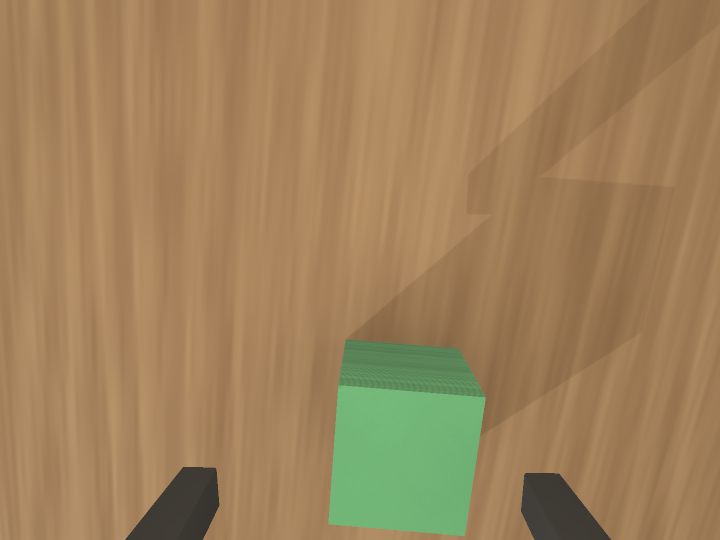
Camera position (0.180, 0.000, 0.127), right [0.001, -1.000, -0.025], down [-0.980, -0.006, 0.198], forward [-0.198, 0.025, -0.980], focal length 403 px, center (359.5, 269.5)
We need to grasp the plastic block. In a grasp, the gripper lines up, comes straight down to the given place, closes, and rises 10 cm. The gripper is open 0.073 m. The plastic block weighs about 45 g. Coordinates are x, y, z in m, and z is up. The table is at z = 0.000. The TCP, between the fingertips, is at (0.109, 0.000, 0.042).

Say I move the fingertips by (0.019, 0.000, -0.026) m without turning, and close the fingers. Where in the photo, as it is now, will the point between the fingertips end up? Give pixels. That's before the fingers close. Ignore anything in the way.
(368, 367)

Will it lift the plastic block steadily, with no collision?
Yes
